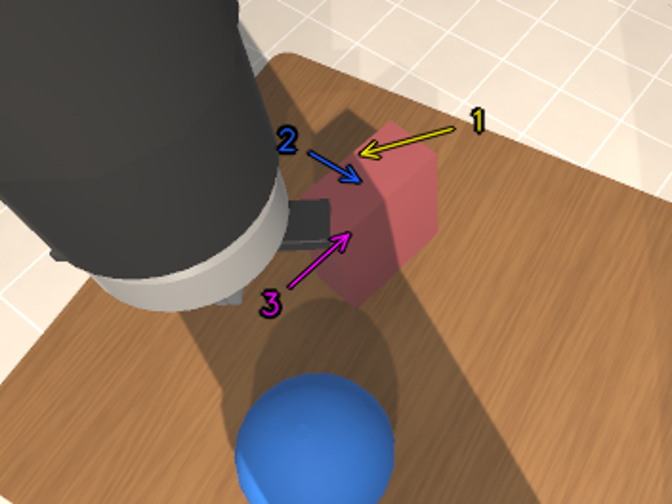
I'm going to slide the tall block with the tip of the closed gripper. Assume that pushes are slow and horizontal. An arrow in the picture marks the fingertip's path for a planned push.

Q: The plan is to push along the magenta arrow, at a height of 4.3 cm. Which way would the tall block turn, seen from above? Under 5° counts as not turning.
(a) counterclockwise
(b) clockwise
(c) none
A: c
